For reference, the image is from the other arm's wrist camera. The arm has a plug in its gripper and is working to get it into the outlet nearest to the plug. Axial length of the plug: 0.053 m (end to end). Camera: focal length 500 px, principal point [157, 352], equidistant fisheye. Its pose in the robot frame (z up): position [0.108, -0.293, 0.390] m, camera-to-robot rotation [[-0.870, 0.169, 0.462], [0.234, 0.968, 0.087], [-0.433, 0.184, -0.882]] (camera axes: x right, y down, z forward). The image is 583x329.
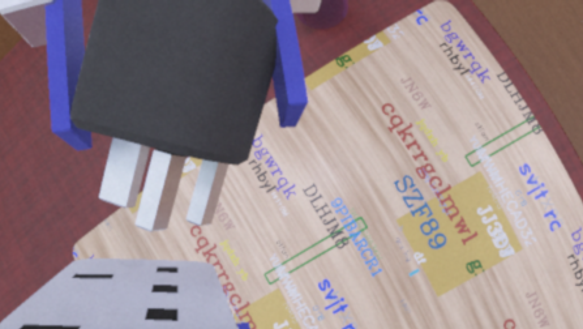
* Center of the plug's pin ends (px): [142, 212]
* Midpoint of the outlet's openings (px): [125, 277]
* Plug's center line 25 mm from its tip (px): [169, 108]
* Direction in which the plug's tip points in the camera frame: [-0.25, 0.87, 0.44]
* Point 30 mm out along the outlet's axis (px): [127, 145]
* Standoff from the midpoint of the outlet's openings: 14.6 mm
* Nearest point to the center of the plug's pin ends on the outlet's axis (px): [125, 213]
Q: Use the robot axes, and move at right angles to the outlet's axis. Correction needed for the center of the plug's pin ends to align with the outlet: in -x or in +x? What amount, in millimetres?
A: +x, 1.8 mm
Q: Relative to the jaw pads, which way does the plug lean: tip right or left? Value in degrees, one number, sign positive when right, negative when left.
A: -22
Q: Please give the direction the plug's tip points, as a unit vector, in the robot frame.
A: [0.56, 0.82, -0.12]
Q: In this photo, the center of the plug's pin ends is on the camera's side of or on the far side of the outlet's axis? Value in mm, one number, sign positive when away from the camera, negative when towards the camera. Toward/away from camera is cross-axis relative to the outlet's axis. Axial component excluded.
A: 3.3
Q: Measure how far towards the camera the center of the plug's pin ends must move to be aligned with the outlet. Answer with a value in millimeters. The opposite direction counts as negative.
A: 3.3
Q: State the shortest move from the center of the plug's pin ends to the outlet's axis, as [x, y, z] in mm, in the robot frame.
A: [1.8, -0.1, 4.6]
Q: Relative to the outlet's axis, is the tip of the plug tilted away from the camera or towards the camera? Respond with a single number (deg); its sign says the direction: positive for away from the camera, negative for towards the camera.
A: 7
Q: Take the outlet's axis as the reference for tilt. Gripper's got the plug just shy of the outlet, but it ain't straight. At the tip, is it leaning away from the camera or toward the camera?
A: Away
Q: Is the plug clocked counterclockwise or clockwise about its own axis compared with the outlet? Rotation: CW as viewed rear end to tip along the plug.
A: Clockwise
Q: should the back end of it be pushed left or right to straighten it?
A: left
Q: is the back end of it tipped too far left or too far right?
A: right
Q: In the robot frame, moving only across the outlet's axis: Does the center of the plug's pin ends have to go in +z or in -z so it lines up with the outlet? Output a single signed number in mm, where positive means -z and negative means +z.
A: -4.6
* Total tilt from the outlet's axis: 15 degrees
